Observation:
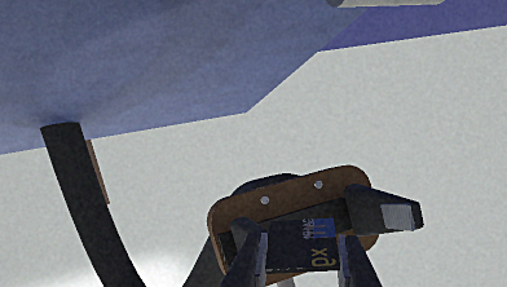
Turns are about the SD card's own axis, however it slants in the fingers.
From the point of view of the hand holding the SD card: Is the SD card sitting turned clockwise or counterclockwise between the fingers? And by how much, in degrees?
4° counterclockwise
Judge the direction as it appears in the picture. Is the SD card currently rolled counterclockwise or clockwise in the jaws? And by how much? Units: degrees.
4° counterclockwise
